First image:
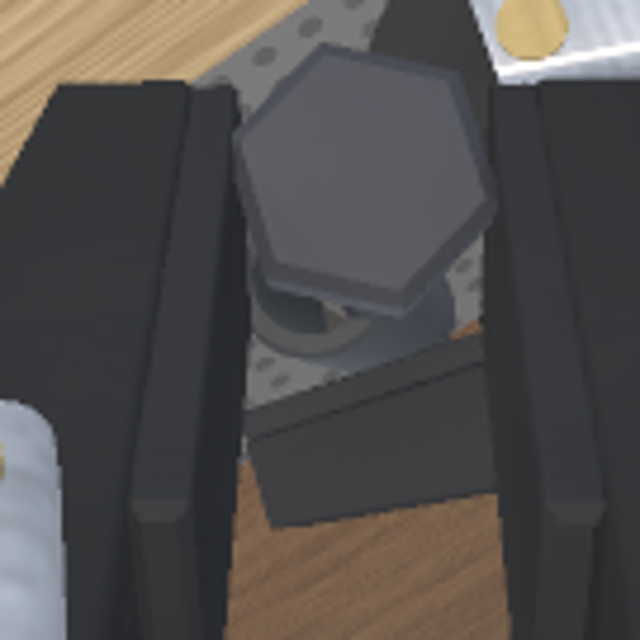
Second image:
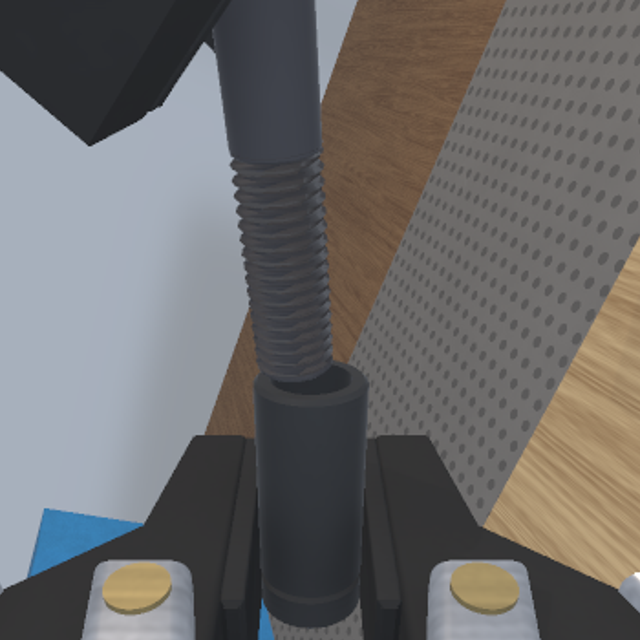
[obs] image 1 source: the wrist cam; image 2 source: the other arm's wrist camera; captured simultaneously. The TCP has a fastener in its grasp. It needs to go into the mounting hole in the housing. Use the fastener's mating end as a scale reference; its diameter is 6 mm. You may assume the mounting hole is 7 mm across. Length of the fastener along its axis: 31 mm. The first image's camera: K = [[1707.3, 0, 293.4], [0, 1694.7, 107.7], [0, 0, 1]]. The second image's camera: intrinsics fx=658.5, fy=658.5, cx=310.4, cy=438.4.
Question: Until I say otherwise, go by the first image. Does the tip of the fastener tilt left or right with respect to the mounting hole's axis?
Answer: Left
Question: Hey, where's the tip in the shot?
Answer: (363, 268)
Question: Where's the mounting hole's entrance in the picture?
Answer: (310, 274)
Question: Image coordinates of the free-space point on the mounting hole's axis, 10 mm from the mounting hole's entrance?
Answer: (265, 251)
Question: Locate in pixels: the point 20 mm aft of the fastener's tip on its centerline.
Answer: (362, 213)
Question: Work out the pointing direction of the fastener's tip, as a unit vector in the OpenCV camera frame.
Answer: [0.04, 0.21, 0.98]
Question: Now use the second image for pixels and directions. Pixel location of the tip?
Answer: (295, 362)
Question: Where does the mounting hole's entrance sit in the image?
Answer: (311, 377)
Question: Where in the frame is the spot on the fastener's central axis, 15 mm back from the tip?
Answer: (276, 159)
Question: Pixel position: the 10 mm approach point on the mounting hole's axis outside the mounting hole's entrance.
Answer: (311, 256)
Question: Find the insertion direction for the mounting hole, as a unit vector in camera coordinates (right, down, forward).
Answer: [0.00, 0.88, 0.47]
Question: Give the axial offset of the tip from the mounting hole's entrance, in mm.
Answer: 2.7
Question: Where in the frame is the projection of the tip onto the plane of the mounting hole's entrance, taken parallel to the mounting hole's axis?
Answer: (295, 394)
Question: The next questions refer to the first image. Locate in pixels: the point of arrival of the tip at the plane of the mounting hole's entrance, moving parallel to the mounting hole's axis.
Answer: (373, 273)
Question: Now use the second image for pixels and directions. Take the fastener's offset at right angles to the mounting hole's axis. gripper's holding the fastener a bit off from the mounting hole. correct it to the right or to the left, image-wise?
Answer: to the right
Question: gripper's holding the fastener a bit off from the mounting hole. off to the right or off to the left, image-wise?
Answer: to the left
